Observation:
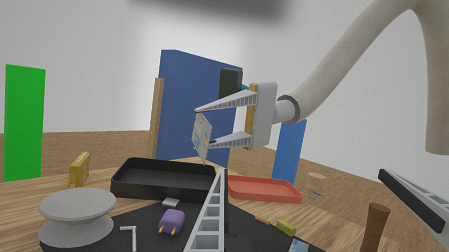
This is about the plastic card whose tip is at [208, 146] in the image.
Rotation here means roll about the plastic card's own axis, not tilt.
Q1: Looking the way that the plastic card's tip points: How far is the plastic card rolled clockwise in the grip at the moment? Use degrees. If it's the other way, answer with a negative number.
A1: -8
